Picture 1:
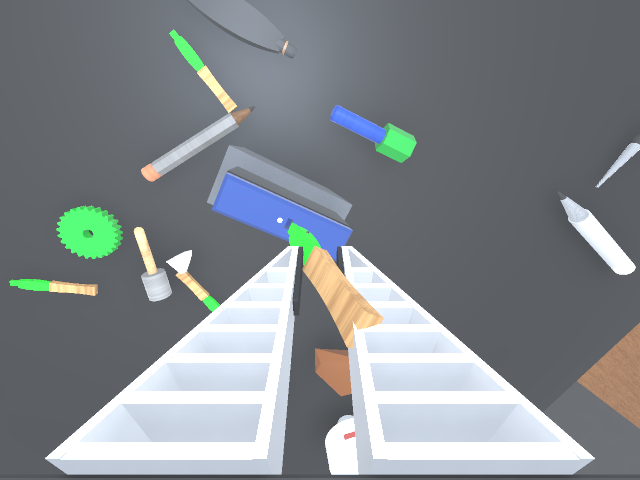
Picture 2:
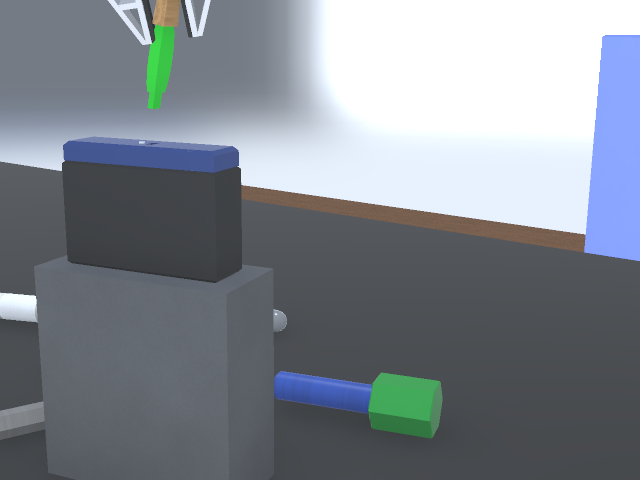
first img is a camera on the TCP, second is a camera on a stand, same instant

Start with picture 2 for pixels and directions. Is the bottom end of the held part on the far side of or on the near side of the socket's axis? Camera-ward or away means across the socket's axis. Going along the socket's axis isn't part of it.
far side
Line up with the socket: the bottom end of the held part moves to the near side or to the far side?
near side
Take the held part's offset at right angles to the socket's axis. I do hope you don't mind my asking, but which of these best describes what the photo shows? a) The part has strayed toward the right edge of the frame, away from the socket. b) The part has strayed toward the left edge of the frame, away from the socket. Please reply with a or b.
a
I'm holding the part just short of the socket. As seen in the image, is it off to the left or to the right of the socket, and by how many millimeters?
To the right, 0.8 mm
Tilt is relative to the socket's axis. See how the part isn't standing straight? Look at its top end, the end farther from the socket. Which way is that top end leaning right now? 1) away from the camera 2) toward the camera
2
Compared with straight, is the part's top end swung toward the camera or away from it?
The top end is swung toward the camera.
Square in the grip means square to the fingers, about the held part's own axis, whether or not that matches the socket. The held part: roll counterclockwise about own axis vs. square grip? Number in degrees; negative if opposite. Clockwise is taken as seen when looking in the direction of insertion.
-28.8
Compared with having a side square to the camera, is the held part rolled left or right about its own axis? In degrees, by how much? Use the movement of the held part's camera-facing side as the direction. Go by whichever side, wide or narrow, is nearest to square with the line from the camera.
Hard to tell from this view: somewhere between 61.0° left and 24.0° left. I'd look again from closer, or from another side.
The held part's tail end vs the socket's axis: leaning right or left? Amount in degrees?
right, 9.4°
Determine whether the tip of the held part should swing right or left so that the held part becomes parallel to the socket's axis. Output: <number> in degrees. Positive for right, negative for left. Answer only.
+9.4
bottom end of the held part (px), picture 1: (292, 227)
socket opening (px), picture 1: (288, 223)
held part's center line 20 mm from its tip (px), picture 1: (308, 250)
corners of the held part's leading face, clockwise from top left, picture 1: (292, 222), (296, 224), (291, 233), (287, 231)
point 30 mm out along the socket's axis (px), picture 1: (294, 248)
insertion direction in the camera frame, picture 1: [-0.16, -0.30, 0.94]
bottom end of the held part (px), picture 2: (153, 107)
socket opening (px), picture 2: (152, 143)
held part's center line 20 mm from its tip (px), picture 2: (162, 44)
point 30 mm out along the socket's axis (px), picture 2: (149, 47)
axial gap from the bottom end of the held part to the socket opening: 11.2 mm
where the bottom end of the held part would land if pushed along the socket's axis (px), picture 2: (155, 143)
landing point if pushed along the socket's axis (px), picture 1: (290, 220)
